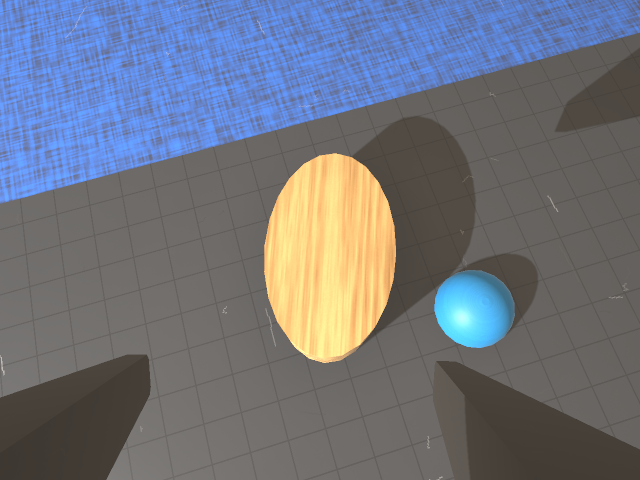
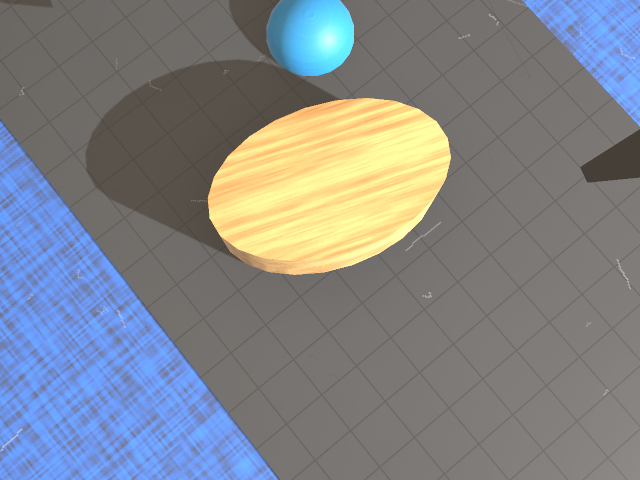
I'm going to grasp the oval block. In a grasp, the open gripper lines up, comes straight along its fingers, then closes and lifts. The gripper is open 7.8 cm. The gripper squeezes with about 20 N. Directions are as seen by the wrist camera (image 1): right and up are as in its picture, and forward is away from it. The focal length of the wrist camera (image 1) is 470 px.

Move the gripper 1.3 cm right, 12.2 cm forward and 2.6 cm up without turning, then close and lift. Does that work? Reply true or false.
true

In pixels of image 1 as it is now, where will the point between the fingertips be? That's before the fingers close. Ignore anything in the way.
[330, 260]

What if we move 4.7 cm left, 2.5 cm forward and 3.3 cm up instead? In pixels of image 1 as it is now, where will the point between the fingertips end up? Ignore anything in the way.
[151, 252]
